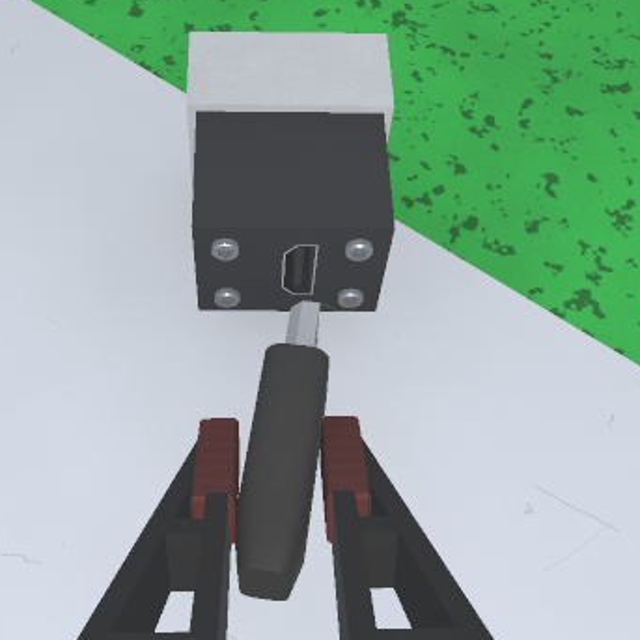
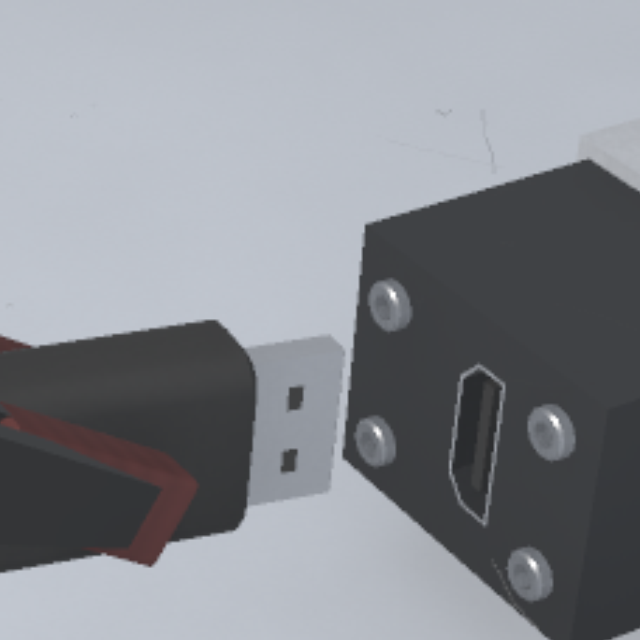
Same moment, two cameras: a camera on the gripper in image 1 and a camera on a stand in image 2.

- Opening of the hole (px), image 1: (298, 270)
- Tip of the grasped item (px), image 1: (304, 325)
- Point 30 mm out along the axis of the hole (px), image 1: (303, 423)
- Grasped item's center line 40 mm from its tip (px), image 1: (266, 564)
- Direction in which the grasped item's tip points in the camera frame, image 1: [0.15, -0.83, 0.53]
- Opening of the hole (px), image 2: (475, 440)
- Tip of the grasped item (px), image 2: (326, 408)
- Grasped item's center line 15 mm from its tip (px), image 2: (162, 435)
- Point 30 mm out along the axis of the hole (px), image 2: (188, 537)
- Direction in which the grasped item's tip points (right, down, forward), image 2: [0.95, -0.15, 0.28]
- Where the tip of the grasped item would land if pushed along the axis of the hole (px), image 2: (486, 356)
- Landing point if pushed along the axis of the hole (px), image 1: (301, 240)
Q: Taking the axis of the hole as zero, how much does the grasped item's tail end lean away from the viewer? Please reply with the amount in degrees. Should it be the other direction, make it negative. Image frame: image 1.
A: -3
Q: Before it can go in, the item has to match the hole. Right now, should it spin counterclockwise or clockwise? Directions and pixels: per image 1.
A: clockwise
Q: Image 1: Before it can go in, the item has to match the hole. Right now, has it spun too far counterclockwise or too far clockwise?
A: counterclockwise
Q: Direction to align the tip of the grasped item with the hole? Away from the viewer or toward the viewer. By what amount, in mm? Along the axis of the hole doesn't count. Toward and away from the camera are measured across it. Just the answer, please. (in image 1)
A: Away, 9 mm
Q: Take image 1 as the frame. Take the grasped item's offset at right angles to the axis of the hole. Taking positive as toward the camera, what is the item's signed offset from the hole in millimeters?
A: +9 mm
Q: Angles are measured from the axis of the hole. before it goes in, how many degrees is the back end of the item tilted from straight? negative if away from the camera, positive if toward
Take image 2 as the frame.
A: -6°
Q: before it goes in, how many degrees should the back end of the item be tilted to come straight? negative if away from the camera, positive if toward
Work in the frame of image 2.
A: +6°
